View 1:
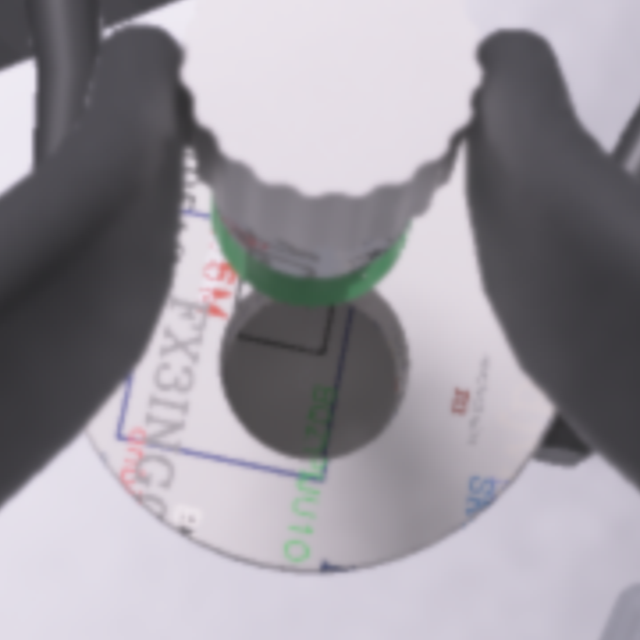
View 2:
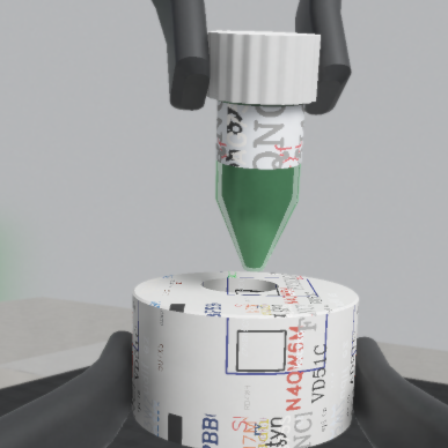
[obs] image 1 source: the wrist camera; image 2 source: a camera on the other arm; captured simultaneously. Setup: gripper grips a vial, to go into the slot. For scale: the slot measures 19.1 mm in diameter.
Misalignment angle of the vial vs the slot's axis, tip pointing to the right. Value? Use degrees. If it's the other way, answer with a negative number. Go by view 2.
-1
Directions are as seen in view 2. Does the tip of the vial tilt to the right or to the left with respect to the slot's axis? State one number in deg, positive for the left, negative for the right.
1
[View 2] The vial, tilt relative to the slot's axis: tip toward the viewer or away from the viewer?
away
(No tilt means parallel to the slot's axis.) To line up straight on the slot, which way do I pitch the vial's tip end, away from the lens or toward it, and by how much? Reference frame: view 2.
Toward the lens, 11°
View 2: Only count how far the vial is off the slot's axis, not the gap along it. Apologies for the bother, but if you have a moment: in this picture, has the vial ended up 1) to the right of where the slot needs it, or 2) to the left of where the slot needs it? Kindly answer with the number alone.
1
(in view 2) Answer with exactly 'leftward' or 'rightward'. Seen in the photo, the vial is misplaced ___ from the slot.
rightward
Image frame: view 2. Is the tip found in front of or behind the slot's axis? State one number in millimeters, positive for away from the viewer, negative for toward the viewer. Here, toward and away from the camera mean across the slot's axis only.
-8.3
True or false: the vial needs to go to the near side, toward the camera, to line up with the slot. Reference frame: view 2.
False
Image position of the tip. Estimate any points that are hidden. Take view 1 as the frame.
[303, 265]
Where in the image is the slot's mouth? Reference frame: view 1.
[314, 362]
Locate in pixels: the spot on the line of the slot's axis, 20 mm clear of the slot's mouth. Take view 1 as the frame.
[318, 341]
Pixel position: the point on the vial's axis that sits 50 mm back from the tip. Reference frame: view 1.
[330, 63]
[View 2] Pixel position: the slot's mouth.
[239, 285]
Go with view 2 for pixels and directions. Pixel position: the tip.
[253, 268]
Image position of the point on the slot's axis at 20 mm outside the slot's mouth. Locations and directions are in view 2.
[242, 203]
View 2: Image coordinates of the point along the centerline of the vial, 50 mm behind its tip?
[263, 42]
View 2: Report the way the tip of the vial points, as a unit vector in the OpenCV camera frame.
[-0.03, 0.94, 0.35]
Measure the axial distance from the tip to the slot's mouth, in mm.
5.6 mm
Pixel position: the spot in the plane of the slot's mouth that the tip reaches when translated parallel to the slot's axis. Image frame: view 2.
[252, 292]
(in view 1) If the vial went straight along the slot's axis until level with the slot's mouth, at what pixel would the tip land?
[302, 273]
